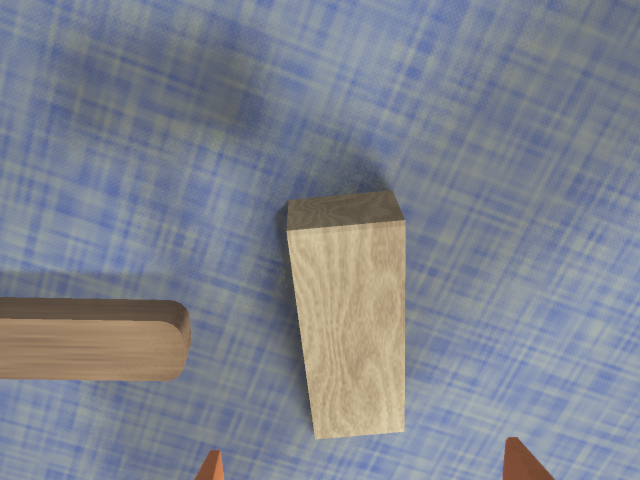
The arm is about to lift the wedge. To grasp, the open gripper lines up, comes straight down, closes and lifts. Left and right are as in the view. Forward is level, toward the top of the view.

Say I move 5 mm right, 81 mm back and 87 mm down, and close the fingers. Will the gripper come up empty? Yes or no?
Yes

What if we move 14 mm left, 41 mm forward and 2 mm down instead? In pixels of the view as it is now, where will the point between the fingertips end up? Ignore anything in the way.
[307, 312]

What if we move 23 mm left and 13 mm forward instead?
[269, 423]

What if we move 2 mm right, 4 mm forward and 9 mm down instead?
[367, 428]

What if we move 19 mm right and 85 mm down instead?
[395, 301]

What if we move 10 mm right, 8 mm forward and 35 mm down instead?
[388, 356]

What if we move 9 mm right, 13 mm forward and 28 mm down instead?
[388, 355]
